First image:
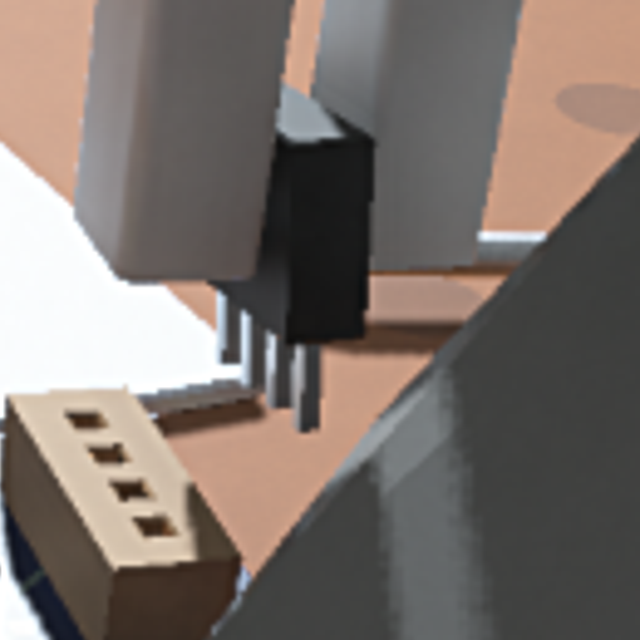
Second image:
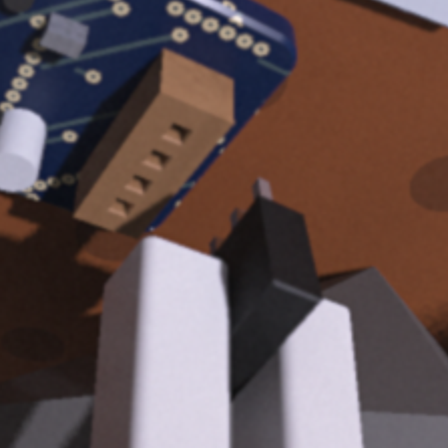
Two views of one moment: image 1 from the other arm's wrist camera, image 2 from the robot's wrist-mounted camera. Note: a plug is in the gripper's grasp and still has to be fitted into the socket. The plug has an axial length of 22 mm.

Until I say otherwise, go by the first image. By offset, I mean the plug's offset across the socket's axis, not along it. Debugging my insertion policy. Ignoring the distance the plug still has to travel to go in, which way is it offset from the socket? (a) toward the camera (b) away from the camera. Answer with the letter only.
b
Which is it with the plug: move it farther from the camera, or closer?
Move it closer to the camera, 5 mm.
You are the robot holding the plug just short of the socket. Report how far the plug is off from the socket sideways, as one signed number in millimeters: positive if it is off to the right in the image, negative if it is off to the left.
+10 mm
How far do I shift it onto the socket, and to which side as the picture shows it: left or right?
10 mm to the left
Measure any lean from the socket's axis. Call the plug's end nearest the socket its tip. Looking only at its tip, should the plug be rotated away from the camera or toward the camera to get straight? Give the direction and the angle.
Away from the camera, 9°
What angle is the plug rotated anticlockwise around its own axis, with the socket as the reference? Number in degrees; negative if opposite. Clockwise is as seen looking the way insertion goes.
0
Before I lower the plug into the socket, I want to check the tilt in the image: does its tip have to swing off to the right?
No
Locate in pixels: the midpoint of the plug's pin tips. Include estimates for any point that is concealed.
[266, 395]
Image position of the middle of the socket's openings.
[120, 472]
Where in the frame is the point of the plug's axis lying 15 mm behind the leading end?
[272, 192]
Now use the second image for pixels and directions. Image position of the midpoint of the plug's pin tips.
[227, 227]
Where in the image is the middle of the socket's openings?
[147, 172]
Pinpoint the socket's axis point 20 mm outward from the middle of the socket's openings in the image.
[138, 304]
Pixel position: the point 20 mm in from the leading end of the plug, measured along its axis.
[241, 346]
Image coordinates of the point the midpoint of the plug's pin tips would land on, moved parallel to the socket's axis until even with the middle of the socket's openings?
[227, 198]
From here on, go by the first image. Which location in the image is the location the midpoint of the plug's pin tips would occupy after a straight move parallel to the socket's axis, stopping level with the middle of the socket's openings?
[257, 455]
